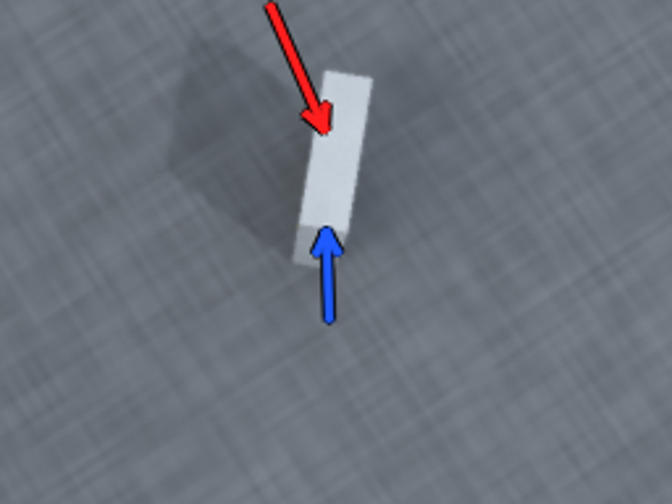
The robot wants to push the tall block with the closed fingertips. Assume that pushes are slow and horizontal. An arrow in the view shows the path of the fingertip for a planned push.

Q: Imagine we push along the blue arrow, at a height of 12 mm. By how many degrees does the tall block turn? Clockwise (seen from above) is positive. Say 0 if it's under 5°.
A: 0

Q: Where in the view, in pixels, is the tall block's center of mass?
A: (329, 177)

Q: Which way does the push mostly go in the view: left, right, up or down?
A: up

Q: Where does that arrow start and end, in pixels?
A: From (329, 319) to (326, 231)
